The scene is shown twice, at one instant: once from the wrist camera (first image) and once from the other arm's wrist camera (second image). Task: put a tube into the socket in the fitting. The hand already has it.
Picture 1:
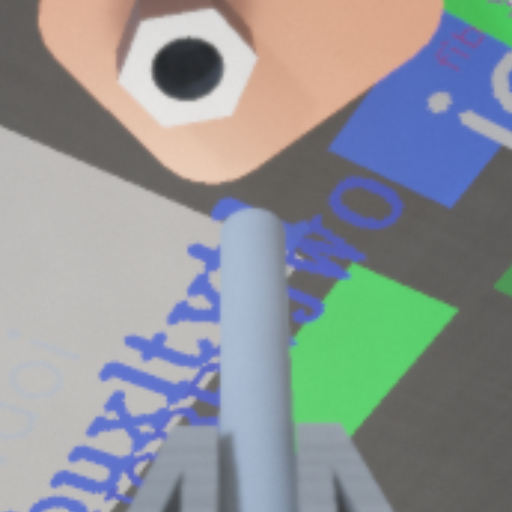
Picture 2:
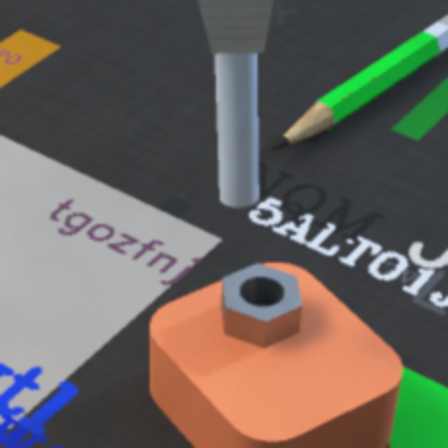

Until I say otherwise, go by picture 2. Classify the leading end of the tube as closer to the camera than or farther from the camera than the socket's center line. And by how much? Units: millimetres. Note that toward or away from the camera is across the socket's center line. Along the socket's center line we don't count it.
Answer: 5.2 mm closer

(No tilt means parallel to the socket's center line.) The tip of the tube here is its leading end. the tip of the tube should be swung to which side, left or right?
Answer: left

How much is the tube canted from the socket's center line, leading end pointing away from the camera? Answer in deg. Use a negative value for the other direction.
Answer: -6
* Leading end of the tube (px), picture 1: x=252, y=233
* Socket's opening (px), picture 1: x=187, y=69
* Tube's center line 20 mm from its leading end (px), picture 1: x=255, y=356
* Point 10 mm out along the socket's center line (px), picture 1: x=194, y=109
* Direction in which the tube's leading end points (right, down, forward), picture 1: [-0.01, -0.68, 0.73]
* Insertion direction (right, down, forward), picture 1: [-0.12, -0.62, 0.78]
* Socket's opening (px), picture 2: x=261, y=291
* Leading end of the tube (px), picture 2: x=239, y=197
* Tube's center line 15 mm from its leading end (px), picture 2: x=237, y=128
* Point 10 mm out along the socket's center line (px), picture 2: x=264, y=254
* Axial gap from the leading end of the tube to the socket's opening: 28.4 mm
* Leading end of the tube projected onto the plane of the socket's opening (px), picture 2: x=232, y=306
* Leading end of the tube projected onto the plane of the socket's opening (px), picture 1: x=228, y=106
